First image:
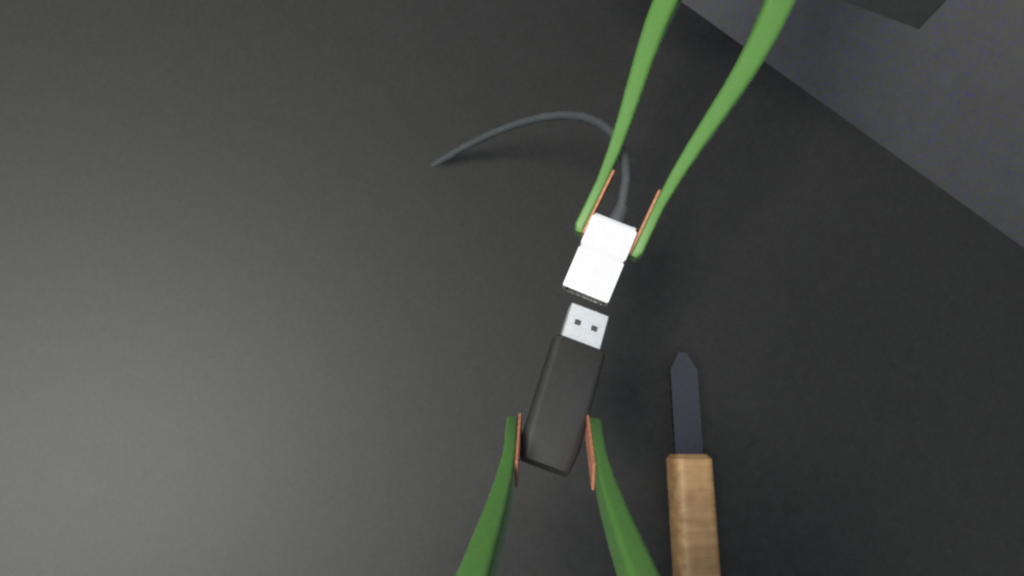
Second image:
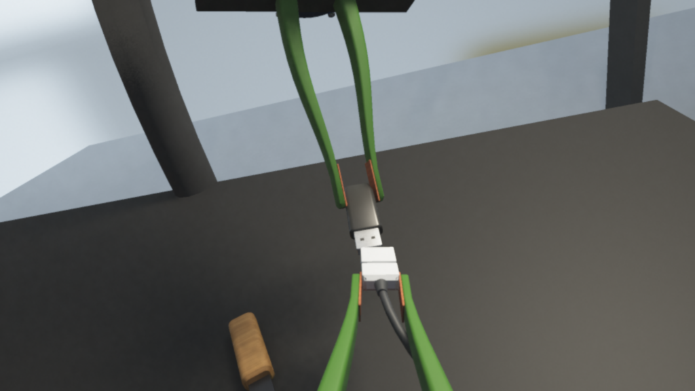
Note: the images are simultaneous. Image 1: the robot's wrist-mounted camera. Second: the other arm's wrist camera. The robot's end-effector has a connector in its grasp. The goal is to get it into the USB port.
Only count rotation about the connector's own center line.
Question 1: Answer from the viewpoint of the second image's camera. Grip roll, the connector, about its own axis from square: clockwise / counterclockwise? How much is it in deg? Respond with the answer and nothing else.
13° counterclockwise

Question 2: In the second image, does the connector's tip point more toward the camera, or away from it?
toward
